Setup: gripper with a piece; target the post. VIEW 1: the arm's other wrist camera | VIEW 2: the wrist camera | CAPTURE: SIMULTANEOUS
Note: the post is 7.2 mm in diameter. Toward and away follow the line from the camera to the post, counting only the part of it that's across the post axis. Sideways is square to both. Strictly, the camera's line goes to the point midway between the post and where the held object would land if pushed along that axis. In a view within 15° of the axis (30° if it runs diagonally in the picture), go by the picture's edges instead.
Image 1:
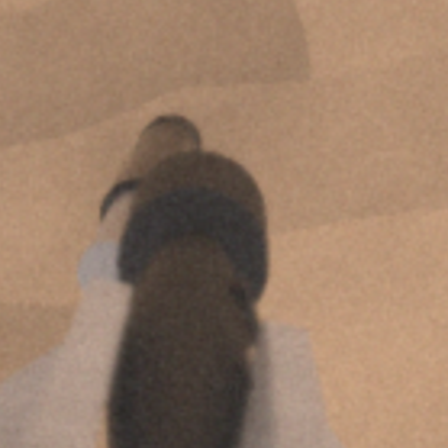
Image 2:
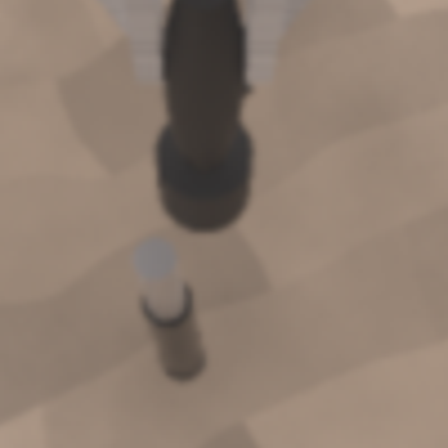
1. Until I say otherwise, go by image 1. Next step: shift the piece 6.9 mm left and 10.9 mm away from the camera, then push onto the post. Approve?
Not yet. Swing the piece's tail end 3 degrees left, pivoting on its leading end. Then make that move, and slide it straight on.
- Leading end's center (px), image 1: [198, 218]
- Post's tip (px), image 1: [109, 273]
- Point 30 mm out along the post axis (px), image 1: [64, 367]
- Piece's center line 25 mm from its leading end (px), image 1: [189, 291]
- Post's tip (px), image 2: [154, 258]
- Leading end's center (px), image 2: [204, 190]
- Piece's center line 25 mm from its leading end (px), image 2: [204, 130]
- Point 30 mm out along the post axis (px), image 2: [136, 195]
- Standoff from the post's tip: 5.2 mm
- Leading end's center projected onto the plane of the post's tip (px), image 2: [205, 201]
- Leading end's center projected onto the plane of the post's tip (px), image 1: [201, 206]
